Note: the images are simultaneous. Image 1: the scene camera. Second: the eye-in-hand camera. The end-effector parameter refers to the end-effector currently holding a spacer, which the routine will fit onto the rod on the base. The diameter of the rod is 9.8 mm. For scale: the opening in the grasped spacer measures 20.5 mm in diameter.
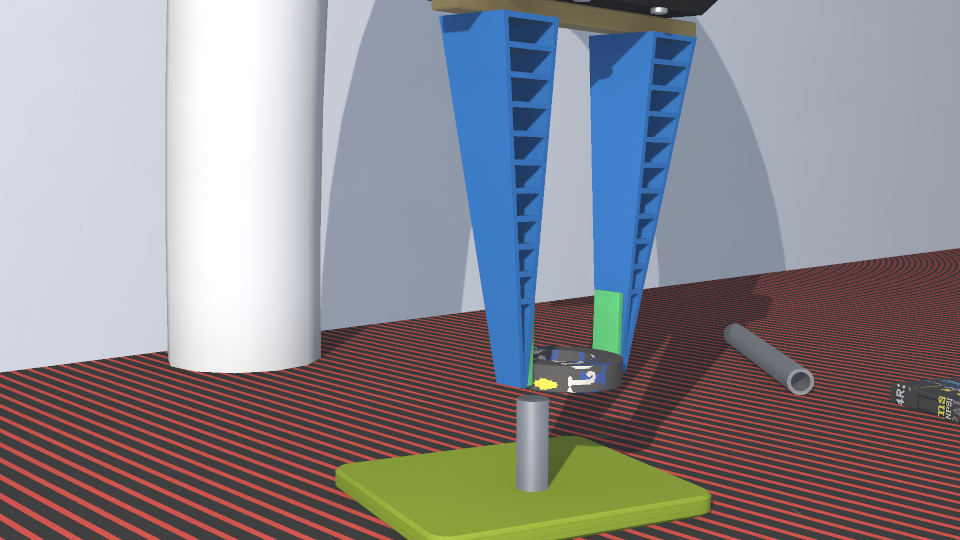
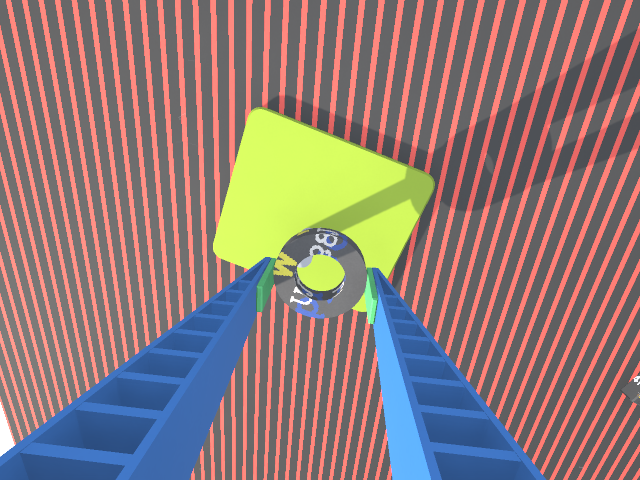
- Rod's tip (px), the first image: (532, 398)
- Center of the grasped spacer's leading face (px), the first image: (560, 381)
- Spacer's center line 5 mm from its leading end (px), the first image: (561, 365)
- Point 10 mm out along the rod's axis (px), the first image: (533, 366)
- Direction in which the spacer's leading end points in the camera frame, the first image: [-0.03, 1.00, 0.09]
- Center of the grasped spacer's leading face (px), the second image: (321, 269)
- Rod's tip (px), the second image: (300, 257)
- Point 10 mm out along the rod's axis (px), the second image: (297, 267)
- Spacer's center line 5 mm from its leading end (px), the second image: (320, 274)
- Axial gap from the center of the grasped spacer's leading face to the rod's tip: 4.4 mm
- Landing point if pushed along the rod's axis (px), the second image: (321, 265)
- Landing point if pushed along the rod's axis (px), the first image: (560, 395)
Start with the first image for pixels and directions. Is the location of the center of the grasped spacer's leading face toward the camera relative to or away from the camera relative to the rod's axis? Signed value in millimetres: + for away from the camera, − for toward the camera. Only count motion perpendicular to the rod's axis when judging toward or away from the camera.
5.1
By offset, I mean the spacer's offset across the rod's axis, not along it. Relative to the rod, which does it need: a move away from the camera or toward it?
toward
